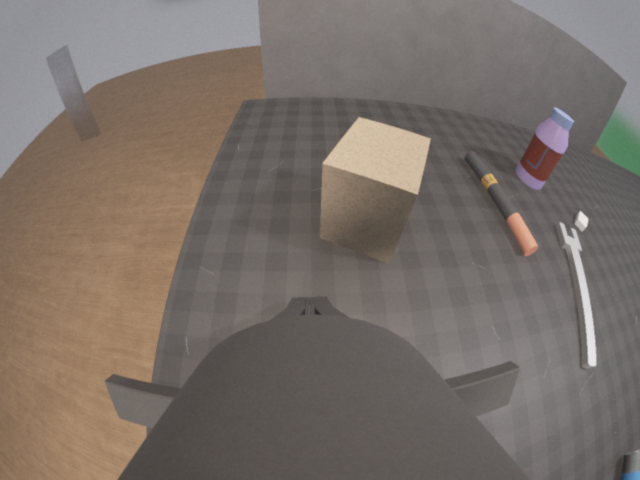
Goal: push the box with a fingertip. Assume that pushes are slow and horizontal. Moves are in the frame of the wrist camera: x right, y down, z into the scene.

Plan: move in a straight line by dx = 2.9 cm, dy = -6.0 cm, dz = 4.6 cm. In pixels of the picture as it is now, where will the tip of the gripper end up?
(348, 217)

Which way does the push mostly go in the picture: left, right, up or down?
up

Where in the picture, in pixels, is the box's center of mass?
(375, 188)

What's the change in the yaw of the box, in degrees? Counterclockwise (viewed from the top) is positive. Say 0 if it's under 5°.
-10

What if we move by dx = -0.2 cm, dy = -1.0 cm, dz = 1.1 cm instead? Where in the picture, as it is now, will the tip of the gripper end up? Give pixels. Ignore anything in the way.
(307, 288)

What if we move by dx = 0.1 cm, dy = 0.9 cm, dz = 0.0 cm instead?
(310, 320)

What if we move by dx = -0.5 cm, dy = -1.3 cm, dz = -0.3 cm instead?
(301, 287)
